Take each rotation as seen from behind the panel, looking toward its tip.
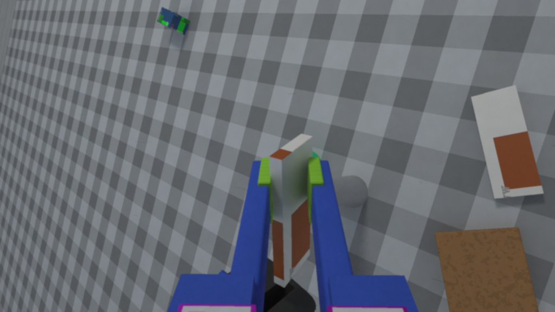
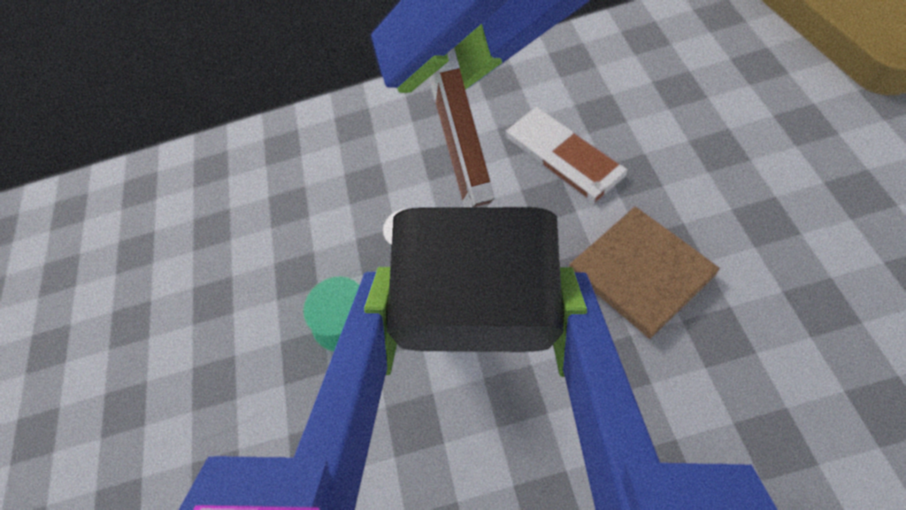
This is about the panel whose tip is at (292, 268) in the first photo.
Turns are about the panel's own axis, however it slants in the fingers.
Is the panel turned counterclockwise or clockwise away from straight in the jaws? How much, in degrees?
32 degrees clockwise

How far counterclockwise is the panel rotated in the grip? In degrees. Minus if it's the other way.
-32
